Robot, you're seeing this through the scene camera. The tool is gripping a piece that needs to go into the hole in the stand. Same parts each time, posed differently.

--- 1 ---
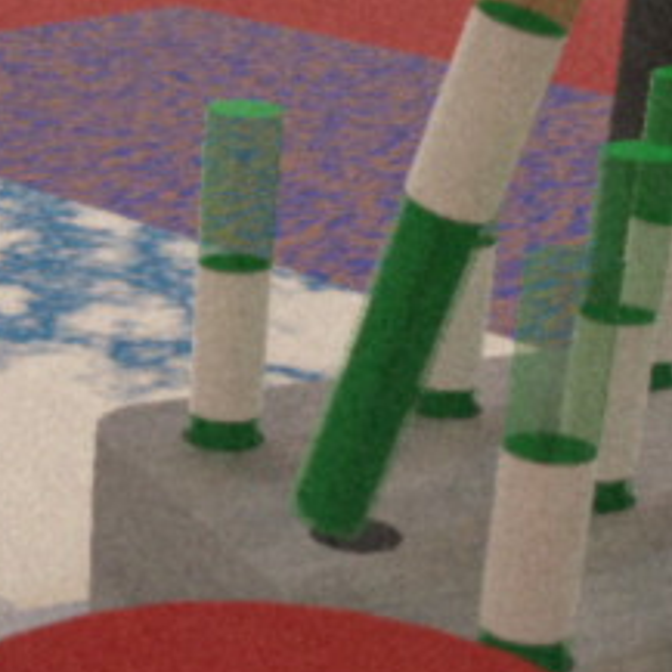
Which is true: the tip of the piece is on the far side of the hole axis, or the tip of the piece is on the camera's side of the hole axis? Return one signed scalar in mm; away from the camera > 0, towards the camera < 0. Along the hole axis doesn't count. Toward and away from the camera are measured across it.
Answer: -10

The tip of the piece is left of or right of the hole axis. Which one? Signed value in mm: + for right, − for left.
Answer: -3

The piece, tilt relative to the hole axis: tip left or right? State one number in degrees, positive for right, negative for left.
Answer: -14

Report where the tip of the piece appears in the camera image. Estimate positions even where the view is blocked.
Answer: [326, 516]

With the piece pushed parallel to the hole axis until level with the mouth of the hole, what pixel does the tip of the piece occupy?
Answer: [321, 569]

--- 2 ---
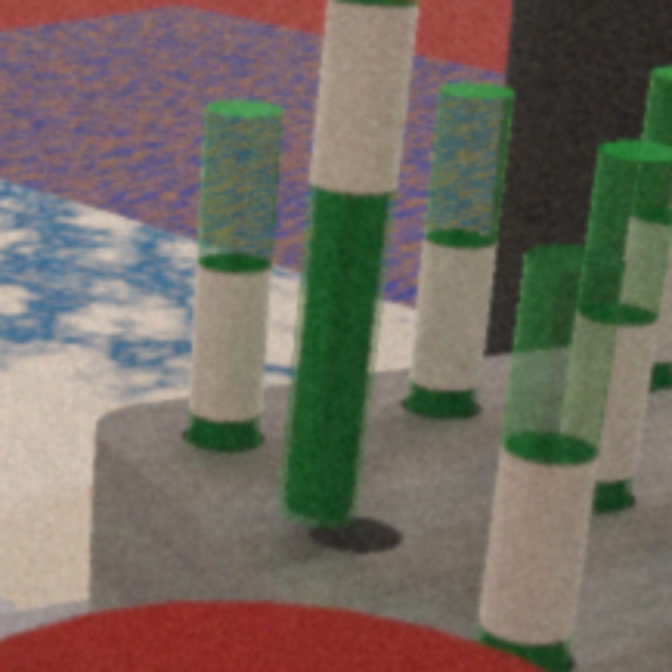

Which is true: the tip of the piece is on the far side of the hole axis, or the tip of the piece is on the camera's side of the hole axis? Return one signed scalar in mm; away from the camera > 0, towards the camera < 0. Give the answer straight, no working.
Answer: -1

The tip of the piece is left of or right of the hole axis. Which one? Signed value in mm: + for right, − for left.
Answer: -5

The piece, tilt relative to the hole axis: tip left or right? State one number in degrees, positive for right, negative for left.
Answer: -1

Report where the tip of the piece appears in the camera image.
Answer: [317, 515]

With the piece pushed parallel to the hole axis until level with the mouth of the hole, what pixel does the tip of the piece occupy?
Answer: [315, 533]

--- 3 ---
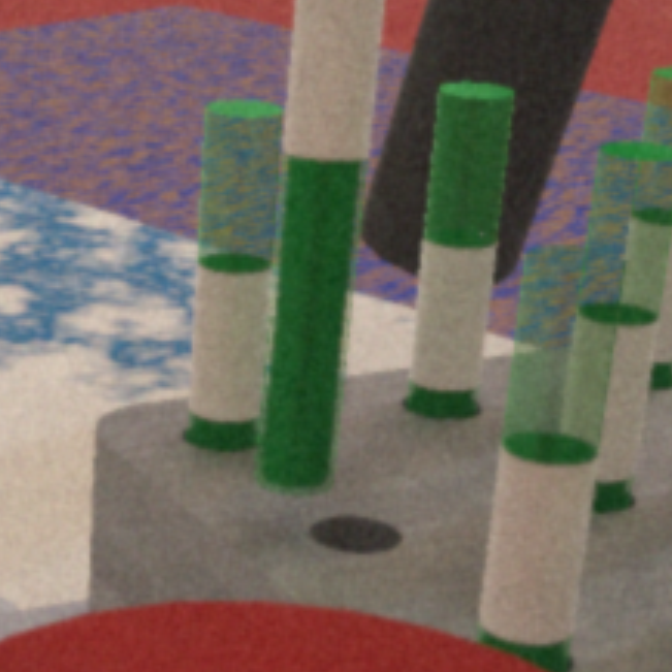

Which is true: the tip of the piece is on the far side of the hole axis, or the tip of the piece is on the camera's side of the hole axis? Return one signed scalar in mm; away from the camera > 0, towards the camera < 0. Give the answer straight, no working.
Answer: +3

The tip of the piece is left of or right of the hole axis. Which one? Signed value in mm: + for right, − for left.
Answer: -8

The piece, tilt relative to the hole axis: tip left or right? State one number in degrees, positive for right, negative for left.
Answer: -1

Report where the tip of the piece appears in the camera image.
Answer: [293, 485]

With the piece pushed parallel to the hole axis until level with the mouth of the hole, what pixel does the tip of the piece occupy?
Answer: [290, 519]

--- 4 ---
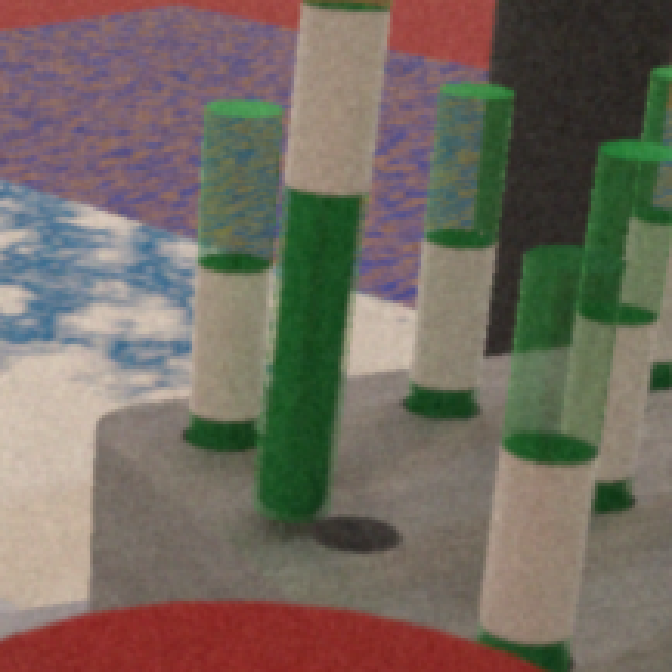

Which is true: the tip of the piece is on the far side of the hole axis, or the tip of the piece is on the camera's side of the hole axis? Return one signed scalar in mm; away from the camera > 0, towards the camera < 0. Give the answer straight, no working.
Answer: +3

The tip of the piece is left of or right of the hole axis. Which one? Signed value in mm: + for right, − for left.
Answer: -8

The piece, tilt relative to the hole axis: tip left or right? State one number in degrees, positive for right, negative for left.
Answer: -2

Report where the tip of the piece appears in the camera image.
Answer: [290, 511]

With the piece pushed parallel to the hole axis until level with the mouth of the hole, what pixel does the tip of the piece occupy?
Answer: [289, 517]

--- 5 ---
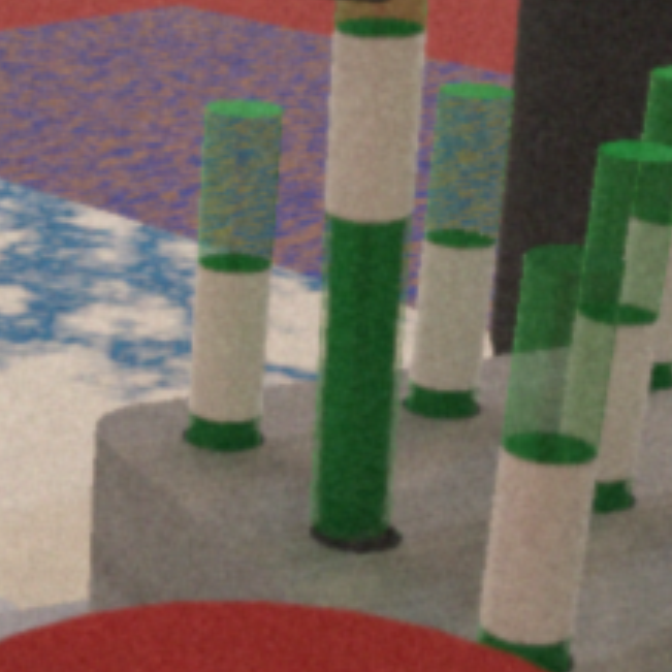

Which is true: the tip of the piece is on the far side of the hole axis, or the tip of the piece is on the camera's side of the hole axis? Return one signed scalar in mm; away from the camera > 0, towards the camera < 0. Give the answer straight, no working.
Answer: +2

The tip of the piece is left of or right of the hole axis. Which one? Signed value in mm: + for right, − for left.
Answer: -1

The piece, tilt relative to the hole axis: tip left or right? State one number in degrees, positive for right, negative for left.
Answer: +2

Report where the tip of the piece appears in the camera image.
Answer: [350, 524]

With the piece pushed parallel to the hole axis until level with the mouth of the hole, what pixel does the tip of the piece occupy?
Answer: [349, 527]
